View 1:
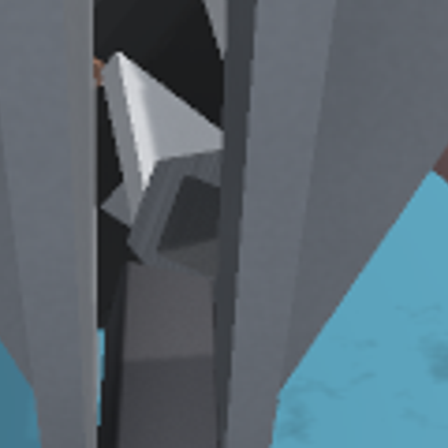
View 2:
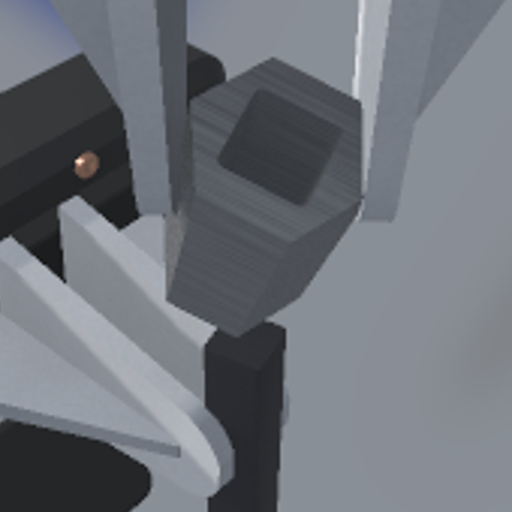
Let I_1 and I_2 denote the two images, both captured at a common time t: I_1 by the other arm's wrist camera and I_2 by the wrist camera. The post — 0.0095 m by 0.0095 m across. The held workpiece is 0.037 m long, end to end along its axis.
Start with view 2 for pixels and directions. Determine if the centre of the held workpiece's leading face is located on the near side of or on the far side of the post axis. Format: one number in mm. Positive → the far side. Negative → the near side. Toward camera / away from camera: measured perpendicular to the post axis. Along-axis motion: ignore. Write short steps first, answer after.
View 2: leading end at (231, 263), post at (245, 338)
View 1: leading end at (207, 229), post at (159, 309)
Let g be the gap along the axis, d the offset away from view 2's camera, and s the offset to the right in view 2
s ≈ -2.1 mm
In view 2 it looks 9.7 mm out along the axis: 0.68 g + 0.73 d + 0.01 s = 9.7
In view 1 it looks 5.4 mm across the axis (right is positive): -0.77 d - 0.64 s = 5.4
Solving: g = 20.0 mm, d = -5.3 mm
Answer: -5.3
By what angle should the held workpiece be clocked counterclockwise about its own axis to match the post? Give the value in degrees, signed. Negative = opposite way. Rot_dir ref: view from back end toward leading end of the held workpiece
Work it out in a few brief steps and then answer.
Across its leading end, its midline runs from (167, 230) to (295, 296)
Matched to the post, that would run from (169, 227) to (292, 300)
So it's rolled about 4° counterclockwise
Answer: -4
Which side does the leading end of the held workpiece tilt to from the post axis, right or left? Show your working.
Leading end at (231, 263)
30 mm back along its center line: (269, 173)
If it were straight, that would be at (231, 67)
The difference has a component of 38.1 px right
At about 9.18 px/mm, that's 38.1 / 9.18 = 4.2 mm
Its back end leans asin(4.2 / 30) = 8° that way, so its leading end points left
Answer: left
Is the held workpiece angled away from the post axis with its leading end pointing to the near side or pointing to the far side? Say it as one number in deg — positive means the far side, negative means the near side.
29
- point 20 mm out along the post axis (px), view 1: (161, 214)
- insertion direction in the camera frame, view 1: [-0.03, 0.63, -0.77]
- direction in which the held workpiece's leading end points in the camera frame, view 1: [-0.31, 0.22, -0.93]
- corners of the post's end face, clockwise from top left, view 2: (232, 307), (288, 328), (259, 371), (201, 348)
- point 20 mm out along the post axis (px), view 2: (246, 236)
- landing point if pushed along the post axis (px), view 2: (231, 365)
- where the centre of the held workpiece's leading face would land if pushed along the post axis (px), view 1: (211, 325)
